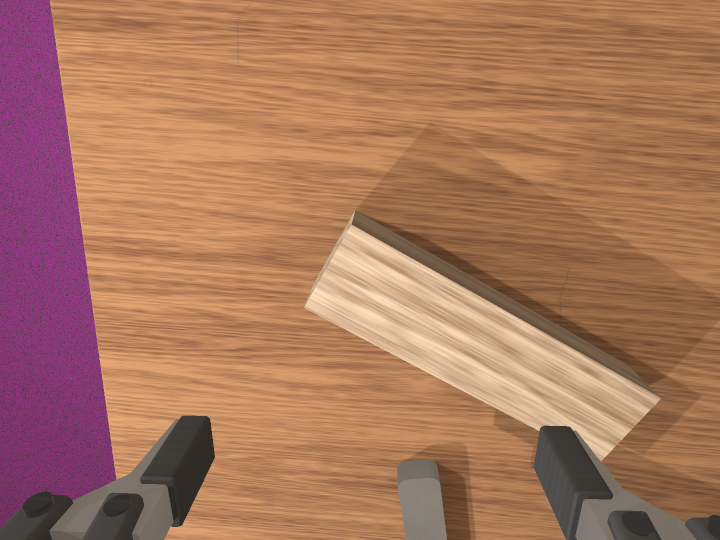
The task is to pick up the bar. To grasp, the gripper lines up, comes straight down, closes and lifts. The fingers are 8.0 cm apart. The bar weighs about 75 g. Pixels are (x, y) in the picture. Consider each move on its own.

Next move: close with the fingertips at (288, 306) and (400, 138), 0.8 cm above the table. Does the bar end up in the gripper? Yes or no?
Yes

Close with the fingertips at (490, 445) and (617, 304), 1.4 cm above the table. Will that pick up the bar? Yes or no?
Yes

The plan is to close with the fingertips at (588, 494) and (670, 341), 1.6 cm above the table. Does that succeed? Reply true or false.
false

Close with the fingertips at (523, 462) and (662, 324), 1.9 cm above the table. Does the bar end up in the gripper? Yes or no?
Yes

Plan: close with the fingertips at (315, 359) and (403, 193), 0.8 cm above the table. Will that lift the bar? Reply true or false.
true

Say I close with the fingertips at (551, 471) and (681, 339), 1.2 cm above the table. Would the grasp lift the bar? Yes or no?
Yes

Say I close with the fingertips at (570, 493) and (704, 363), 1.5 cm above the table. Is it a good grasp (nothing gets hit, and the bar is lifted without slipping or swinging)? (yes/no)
no

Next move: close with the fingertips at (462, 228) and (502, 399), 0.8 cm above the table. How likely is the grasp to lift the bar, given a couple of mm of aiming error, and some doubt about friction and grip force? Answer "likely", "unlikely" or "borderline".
borderline

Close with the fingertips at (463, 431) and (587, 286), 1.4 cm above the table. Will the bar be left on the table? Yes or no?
No
